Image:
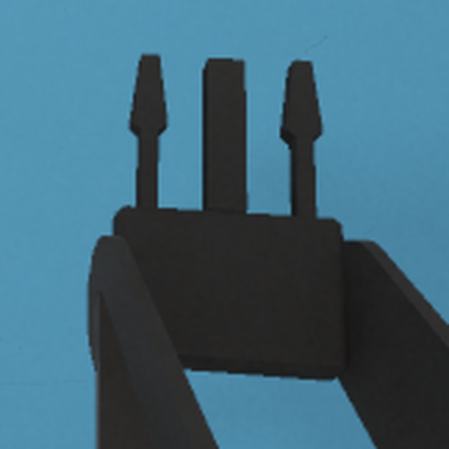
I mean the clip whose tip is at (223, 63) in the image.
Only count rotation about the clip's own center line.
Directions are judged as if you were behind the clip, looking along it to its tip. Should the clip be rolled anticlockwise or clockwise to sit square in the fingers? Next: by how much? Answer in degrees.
clockwise, 6 degrees
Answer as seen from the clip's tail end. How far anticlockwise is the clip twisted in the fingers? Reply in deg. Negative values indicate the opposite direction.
6
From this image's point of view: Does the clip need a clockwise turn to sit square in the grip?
yes
